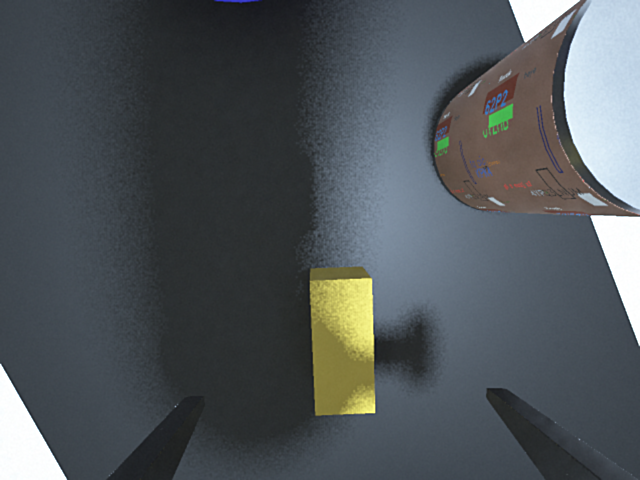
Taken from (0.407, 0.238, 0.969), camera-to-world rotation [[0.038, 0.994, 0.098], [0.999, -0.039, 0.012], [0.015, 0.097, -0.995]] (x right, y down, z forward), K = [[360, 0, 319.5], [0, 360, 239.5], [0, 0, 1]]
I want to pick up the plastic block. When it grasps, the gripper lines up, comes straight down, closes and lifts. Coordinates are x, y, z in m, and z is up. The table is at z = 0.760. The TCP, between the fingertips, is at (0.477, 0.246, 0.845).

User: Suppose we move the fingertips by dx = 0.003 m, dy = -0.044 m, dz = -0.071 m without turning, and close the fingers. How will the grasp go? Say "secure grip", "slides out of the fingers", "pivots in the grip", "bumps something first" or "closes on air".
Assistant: bumps something first

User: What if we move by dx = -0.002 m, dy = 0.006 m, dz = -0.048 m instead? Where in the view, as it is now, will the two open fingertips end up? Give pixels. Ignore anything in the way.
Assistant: (245, 343) and (452, 338)

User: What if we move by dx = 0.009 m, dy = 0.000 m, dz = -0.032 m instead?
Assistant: (227, 381) and (452, 375)

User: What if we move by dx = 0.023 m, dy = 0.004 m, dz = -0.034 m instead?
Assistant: (238, 409) and (459, 403)

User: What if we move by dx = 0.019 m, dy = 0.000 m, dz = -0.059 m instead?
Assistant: (241, 374) and (433, 369)
